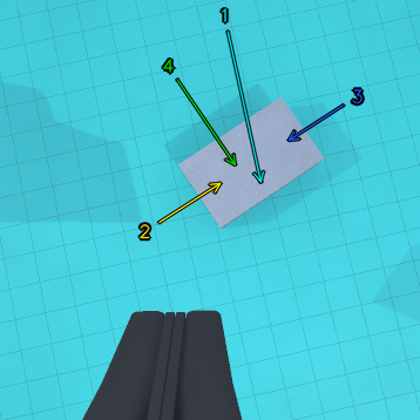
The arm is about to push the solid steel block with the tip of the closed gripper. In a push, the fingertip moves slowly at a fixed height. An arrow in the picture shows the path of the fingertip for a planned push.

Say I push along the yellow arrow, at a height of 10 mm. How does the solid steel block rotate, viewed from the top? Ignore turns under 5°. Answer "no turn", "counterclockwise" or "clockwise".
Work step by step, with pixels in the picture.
The push goes from (159, 222) to (220, 183).
In the picture, it goes mostly right.
The center of mass is at (249, 165).
The push's line passes through the center of mass.
Pushing right, through the center of mass, slides it with almost no turn.
Answer: no turn
